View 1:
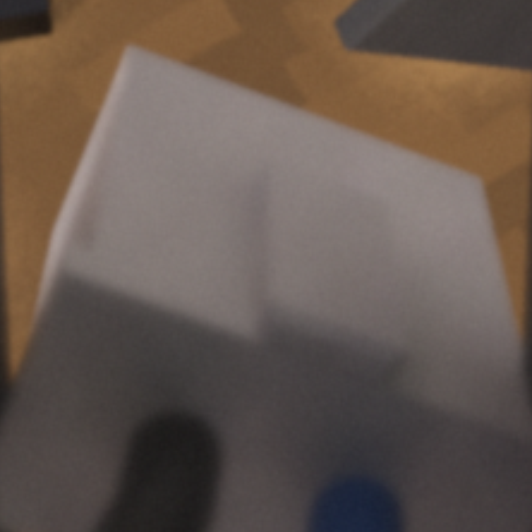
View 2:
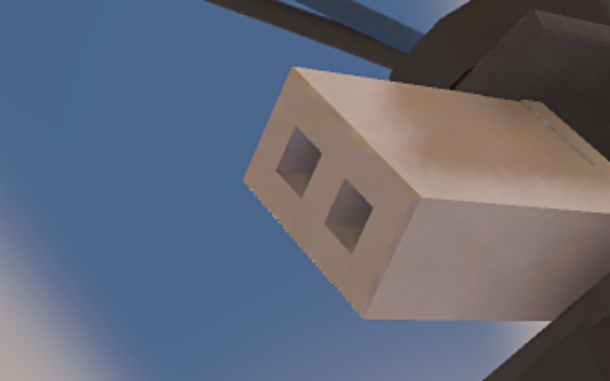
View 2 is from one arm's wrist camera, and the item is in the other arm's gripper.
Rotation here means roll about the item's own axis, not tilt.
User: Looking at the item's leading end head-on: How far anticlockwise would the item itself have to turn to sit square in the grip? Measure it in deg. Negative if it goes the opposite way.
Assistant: -22.1
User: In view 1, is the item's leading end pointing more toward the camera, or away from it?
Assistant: away
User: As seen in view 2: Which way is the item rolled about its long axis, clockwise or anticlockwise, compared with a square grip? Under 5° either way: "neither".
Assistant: anticlockwise
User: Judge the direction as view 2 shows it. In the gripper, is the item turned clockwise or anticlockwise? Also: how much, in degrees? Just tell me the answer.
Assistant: anticlockwise, 22.1°
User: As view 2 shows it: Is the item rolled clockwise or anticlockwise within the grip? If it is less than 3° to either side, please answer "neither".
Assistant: anticlockwise
